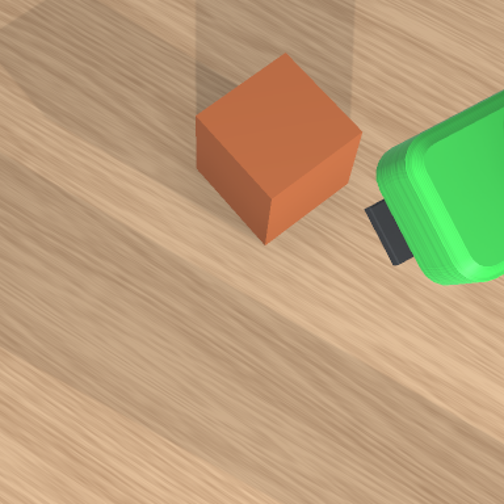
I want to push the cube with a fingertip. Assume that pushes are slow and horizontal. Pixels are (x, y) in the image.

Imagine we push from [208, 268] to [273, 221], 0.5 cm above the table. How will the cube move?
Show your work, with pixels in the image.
In the image, it goes mostly right.
The center of mass is at [275, 151]. Projected to the push's height, it's at [272, 171].
The push's line passes below the center of mass.
Pushing right, below the center of mass, turns it counterclockwise.
Answer: It slides, and turns counterclockwise by about 20° (seen from above).
